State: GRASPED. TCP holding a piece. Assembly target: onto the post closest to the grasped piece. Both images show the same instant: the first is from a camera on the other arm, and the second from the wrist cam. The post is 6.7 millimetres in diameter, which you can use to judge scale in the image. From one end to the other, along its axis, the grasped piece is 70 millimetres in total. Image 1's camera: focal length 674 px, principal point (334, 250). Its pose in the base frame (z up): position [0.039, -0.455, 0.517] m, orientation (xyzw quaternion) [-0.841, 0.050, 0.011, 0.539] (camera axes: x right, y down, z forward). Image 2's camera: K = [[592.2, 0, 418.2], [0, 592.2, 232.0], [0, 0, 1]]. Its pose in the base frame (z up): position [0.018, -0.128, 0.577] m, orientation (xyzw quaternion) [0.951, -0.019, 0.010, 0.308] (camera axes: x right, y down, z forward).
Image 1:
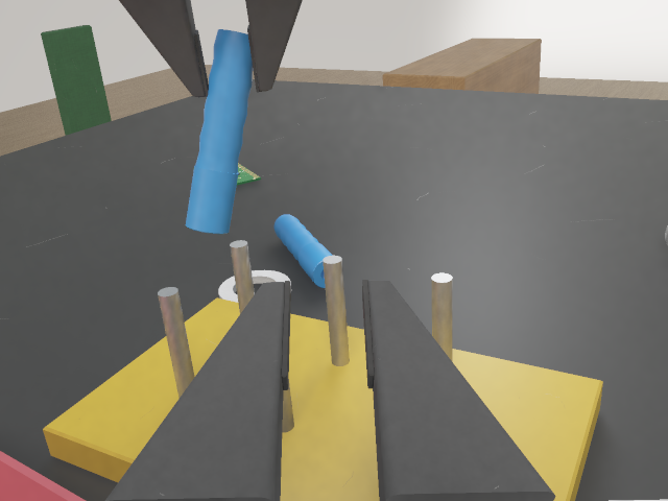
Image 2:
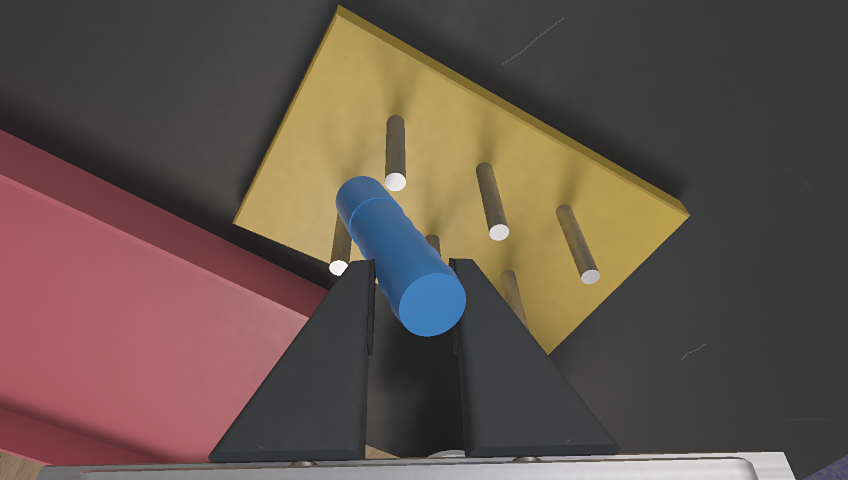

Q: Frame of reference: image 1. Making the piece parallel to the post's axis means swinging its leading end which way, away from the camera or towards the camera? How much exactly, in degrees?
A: away, 12°
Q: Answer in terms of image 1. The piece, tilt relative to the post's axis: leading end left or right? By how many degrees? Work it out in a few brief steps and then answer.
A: Leading end at (207, 229)
50 mm back along its center line: (229, 91)
If it were straight, that would be at (184, 91)
The difference has a component of 44.2 px right
At about 2.95 px/mm, that's 44.2 / 2.95 = 15.0 mm
Its rear end leans asin(15.0 / 50) = 17° that way, so its leading end points left
Answer: left, 17°
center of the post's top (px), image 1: (238, 243)
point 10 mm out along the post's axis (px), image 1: (235, 219)
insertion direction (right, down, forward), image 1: [0.07, 0.91, 0.42]
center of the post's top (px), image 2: (395, 182)
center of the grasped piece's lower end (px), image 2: (361, 200)
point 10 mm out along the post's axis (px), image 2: (395, 199)
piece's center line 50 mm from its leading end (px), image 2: (406, 266)
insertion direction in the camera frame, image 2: [-0.03, -0.59, 0.81]
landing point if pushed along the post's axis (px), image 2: (362, 187)
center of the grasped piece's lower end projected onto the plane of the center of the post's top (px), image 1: (210, 248)
